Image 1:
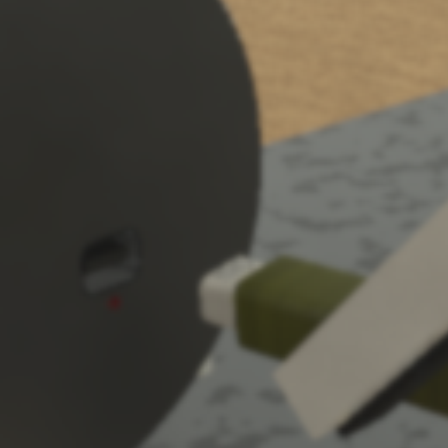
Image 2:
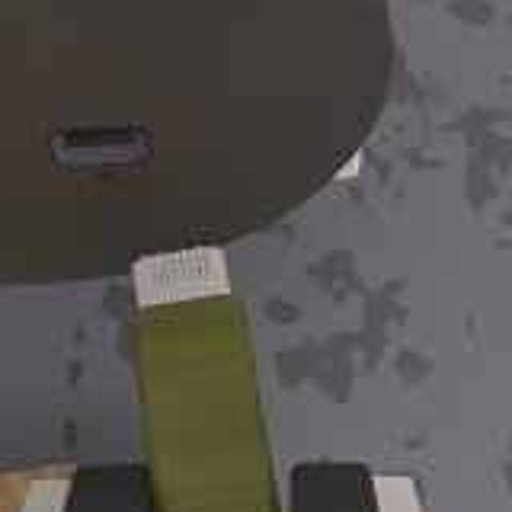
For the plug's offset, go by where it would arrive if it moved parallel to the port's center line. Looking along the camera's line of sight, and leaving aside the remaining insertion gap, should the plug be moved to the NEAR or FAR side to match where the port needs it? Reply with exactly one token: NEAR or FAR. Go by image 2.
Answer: NEAR
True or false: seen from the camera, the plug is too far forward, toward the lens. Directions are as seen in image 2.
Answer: False
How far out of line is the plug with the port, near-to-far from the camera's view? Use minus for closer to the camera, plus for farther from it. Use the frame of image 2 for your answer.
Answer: +2.5 mm
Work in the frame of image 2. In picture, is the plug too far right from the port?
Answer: Yes
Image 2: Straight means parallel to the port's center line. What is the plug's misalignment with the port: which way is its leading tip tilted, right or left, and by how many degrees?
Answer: Left, 5 degrees
